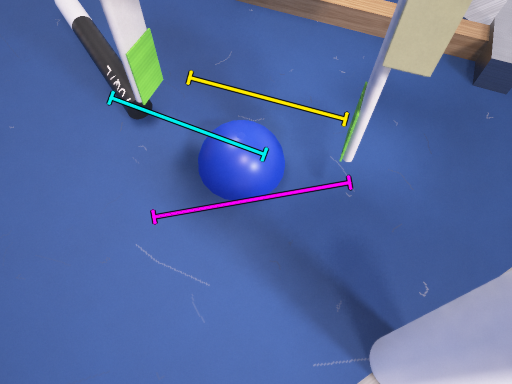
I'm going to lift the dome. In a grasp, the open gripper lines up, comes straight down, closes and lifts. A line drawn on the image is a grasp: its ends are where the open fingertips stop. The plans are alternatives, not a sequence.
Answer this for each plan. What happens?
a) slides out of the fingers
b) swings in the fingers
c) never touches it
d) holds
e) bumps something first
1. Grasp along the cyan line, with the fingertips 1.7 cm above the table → e
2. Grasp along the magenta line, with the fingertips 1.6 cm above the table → c
